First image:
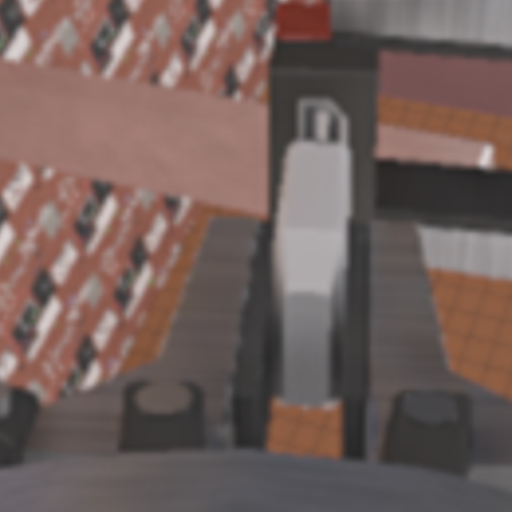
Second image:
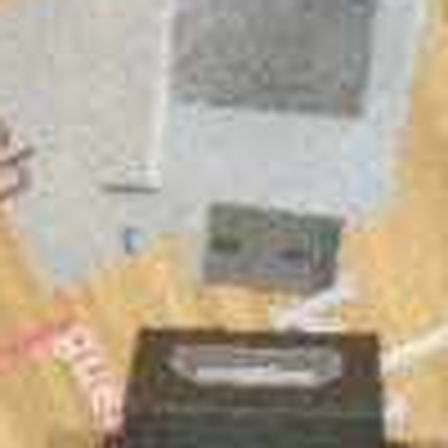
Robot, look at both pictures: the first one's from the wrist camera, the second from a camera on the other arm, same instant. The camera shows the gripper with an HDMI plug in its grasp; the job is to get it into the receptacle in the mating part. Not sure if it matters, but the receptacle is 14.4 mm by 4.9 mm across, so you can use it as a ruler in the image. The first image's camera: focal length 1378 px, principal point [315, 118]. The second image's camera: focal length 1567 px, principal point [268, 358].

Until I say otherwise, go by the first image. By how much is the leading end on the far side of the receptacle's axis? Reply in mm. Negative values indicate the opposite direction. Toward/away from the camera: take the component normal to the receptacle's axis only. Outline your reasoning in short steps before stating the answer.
The first image: leading end at [319, 190], receptacle at [322, 154]
The second image: leading end at [255, 280], receptacle at [256, 366]
Let g be the gap along the axis, d the offset away from the first image's camera, and s the offset to the right in the first image
s ≈ 0.0 mm
In the first image it looks 4.6 mm out along the axis: 0.48 g + 0.88 d = 4.6
In the second image it looks 7.8 mm out along the axis: 0.84 g + 0.04 d - 0.54 s = 7.8
Solving: g = 9.3 mm, d = 0.2 mm
Answer: 0.2
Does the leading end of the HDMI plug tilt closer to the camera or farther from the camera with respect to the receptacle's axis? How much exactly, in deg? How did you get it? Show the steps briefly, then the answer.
If it were straight, the HDMI plug would be seen about 30° from end-on
It's seen about 24° from end-on
Its tail end leans 30 - 24 = 6° closer to the camera, so its leading end points farther from the camera
Answer: farther, 6°
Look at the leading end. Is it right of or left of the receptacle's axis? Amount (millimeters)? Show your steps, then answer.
Leading end at [319, 190], receptacle at [322, 154]
Gap along the axis ≈ 9.3 mm
Pushed straight in, it lands at [321, 154]
Its miss has a component of 0.1 px left
Scale that way ≈ 7.66 px/mm
Offset = 0.1 / 7.66 = 0.0 mm
Answer: 0.0 mm
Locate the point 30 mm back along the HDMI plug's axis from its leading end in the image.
[310, 307]
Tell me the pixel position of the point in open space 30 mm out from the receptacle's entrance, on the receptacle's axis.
[314, 283]
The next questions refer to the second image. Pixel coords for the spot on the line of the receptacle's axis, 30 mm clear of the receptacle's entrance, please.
[259, 63]
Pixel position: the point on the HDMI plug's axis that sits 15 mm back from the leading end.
[276, 127]
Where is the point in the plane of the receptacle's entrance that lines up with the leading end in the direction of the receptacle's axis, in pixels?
[254, 366]
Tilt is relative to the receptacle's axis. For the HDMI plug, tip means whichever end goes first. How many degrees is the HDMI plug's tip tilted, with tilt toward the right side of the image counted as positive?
-6°
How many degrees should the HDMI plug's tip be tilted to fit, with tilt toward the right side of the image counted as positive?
6°
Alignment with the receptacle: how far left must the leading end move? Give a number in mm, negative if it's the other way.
-0.1
